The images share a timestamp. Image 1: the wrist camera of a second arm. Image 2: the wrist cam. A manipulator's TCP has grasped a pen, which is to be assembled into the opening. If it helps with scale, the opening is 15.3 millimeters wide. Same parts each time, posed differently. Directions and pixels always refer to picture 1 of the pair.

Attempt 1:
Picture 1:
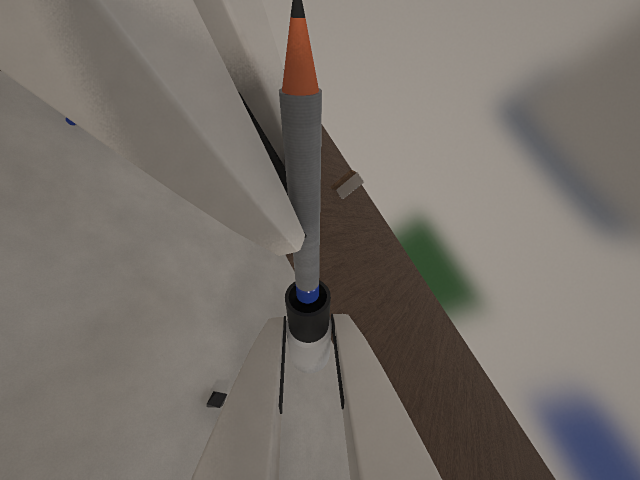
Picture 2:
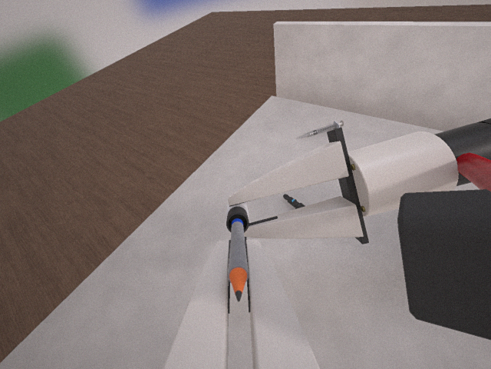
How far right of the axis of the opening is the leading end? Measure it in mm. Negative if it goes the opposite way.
0.0
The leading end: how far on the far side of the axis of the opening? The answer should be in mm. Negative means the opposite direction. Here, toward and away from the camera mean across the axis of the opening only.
+0.3
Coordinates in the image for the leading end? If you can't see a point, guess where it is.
[307, 295]

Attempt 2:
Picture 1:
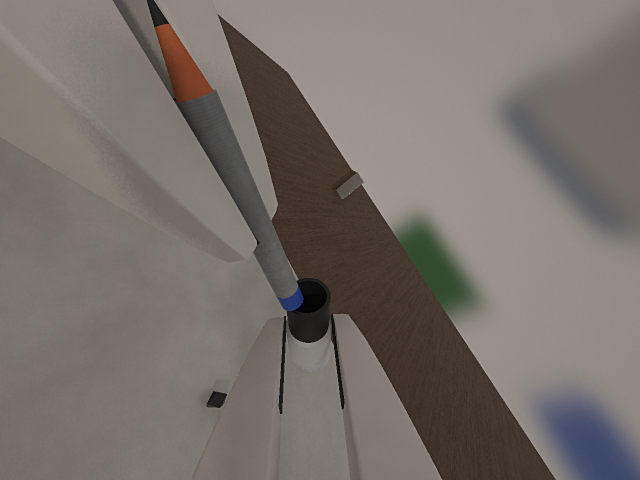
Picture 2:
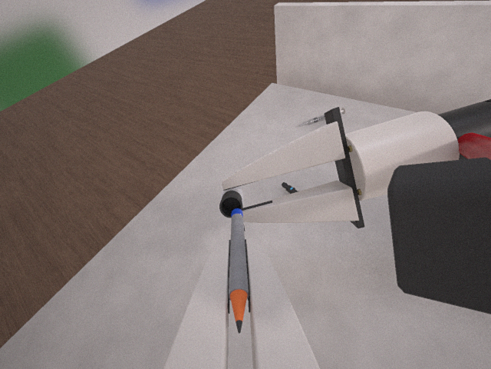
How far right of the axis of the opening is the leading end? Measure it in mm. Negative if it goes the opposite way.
-6.1
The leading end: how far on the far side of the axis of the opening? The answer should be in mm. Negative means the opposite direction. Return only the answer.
-2.9
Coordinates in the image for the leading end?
[292, 302]

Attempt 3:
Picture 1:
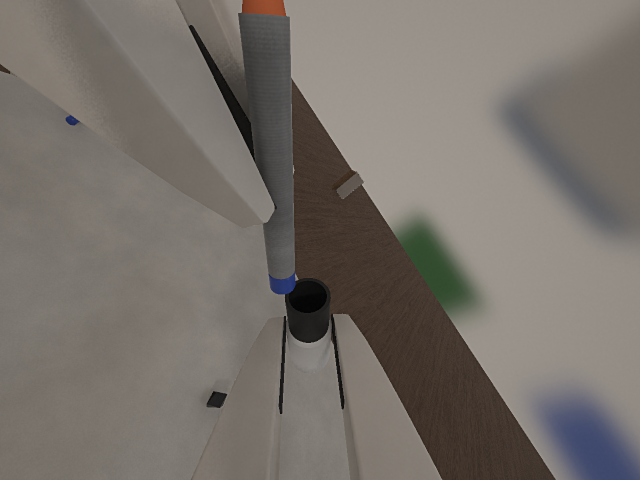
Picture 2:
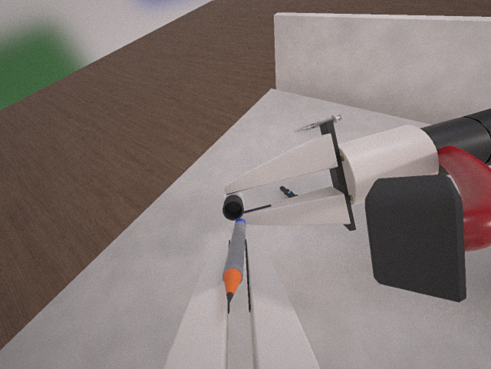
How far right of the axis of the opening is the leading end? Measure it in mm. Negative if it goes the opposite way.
-9.0
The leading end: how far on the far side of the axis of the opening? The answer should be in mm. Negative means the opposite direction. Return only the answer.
-3.0
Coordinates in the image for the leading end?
[282, 286]

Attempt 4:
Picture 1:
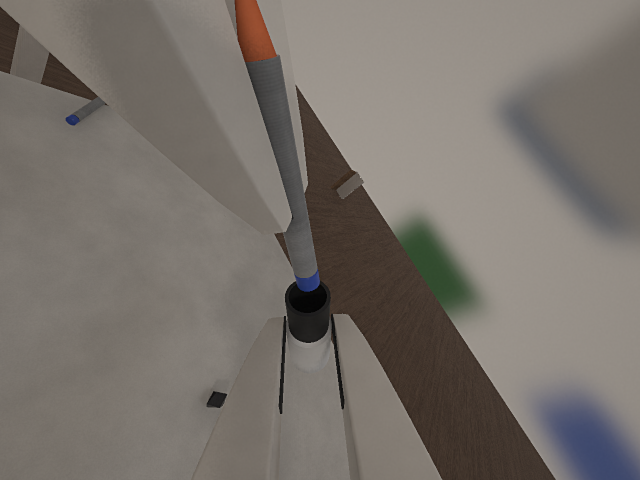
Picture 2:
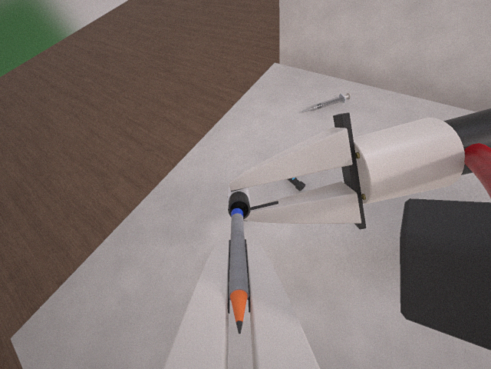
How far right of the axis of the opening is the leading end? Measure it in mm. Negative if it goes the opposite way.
+0.5
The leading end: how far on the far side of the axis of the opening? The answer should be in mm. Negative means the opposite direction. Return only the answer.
+1.8
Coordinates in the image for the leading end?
[308, 283]

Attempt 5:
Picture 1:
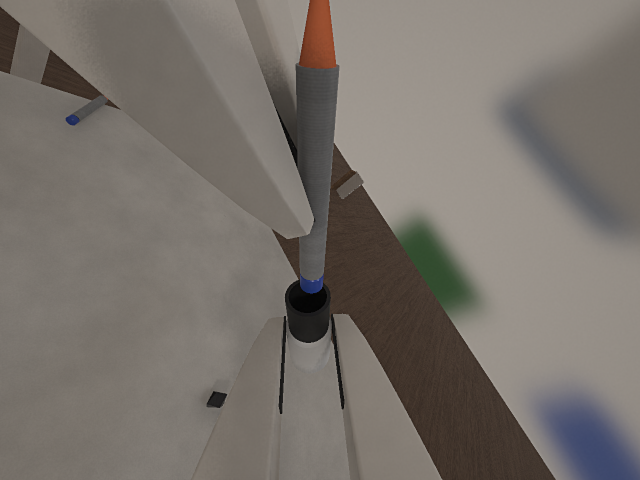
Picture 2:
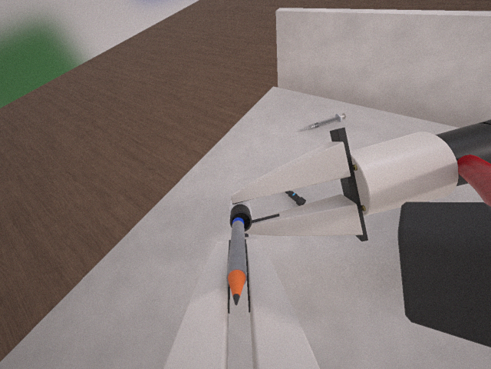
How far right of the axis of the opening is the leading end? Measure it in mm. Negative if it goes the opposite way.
+1.6
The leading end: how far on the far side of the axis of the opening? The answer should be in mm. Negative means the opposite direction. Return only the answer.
+2.0
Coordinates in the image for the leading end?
[311, 285]
